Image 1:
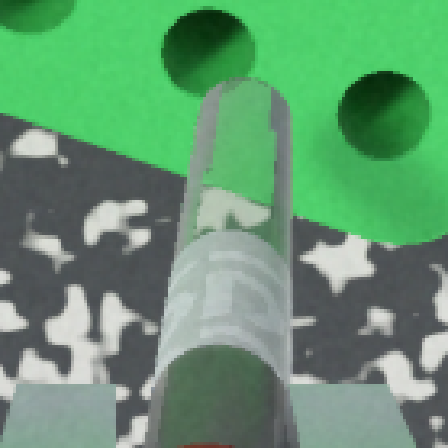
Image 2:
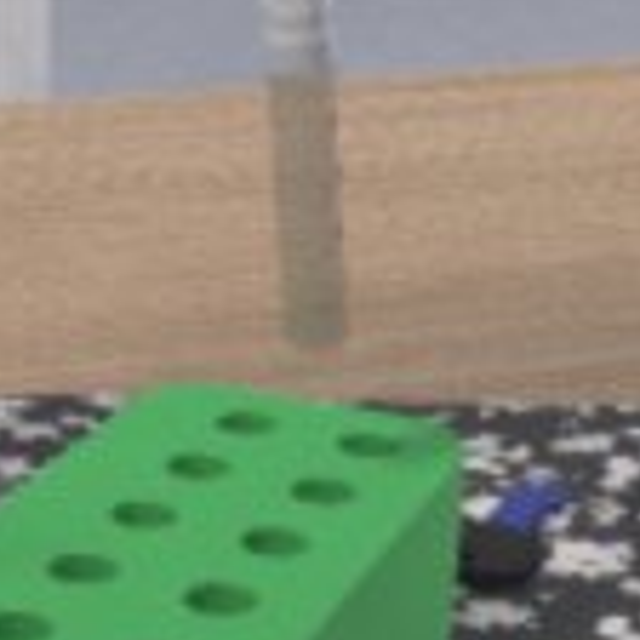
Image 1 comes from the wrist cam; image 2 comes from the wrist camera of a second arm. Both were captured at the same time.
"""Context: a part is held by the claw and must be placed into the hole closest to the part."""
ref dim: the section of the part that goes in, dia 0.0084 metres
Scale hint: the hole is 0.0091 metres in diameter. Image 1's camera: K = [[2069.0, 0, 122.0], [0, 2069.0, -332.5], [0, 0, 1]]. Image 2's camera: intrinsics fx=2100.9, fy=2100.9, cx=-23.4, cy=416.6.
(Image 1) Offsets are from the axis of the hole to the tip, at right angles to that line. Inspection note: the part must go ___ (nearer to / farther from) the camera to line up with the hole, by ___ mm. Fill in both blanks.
Farther from, 1.8 mm
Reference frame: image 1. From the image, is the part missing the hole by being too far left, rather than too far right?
No
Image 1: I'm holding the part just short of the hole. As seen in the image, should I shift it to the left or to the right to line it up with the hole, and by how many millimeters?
To the left, 2.6 mm
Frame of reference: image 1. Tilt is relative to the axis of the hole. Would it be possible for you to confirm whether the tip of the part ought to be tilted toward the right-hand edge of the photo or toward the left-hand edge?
It ought to be tilted toward the left-hand edge.
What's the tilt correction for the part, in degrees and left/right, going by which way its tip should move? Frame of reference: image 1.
4° left
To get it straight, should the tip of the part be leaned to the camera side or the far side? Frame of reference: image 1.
Lean it 7° to the camera side.
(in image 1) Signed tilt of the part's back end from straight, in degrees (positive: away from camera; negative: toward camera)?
-7°
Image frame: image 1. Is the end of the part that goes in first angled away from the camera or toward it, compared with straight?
away
